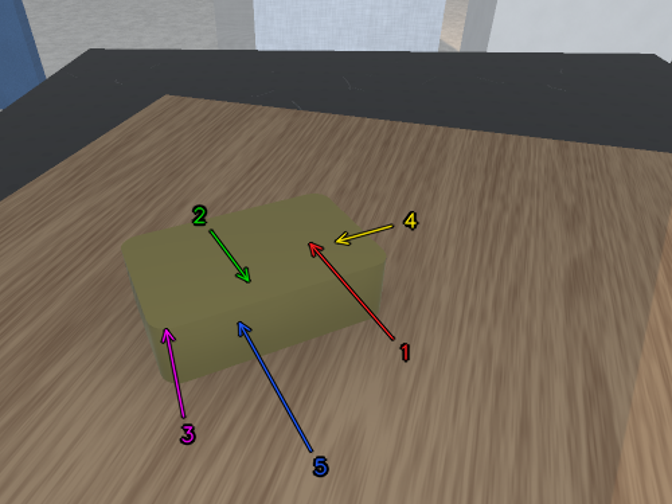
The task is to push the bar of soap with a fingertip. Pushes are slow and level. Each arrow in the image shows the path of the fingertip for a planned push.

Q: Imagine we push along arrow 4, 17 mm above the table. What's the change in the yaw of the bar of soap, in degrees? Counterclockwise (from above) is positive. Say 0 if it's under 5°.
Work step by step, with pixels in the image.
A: The push goes from [391, 226] to [337, 241].
In the image, it goes mostly left.
The center of mass is at [253, 277]. Projected to the push's height, it's at [252, 266].
The push's line passes through the center of mass.
Pushing left, through the center of mass, slides it with almost no turn.
Answer: 0
